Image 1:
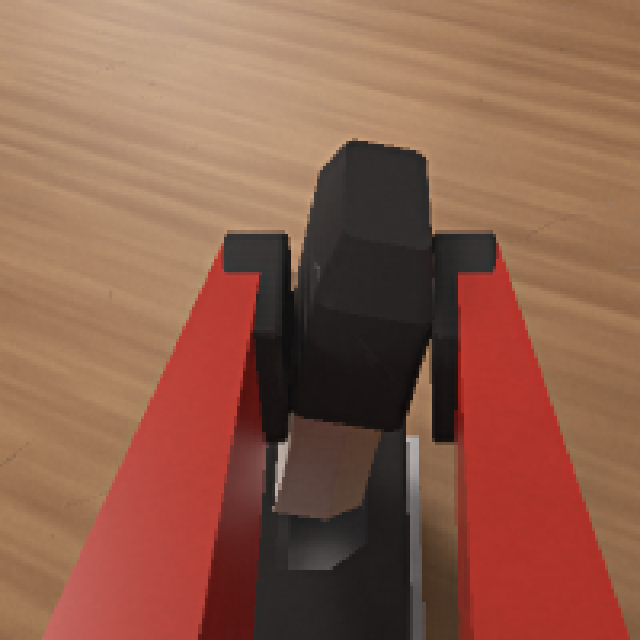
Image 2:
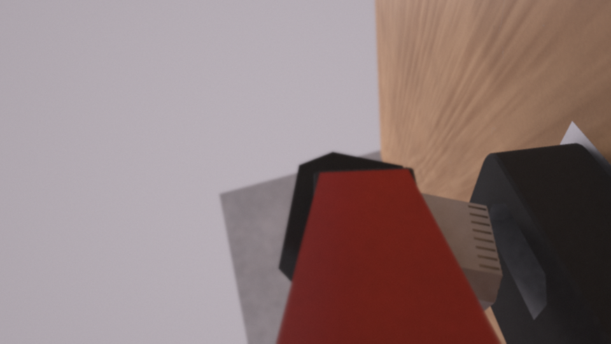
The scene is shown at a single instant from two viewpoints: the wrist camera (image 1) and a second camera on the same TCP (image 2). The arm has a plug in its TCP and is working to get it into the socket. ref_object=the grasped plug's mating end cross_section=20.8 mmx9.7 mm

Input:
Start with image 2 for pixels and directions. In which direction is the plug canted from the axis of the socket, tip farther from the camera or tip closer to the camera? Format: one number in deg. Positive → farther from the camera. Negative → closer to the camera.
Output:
+6
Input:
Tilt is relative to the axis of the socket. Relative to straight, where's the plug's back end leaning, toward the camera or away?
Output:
It's leaning toward the camera.
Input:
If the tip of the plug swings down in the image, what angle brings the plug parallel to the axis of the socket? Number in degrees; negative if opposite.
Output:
-17
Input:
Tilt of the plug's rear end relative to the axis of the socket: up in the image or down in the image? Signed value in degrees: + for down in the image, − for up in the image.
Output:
-17
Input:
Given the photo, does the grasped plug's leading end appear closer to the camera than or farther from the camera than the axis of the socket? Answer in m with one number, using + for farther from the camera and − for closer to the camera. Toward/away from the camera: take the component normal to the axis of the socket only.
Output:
+0.0005
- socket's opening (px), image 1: (322, 491)
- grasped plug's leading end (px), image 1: (319, 456)
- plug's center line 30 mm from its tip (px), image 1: (373, 245)
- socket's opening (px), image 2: (515, 252)
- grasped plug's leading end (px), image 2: (482, 252)
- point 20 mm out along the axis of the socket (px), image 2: (407, 265)
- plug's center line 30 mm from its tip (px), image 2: (324, 221)
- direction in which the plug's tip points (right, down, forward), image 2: [0.98, 0.19, 0.02]
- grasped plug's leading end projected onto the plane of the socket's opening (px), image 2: (512, 248)
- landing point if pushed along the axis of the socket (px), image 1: (321, 485)
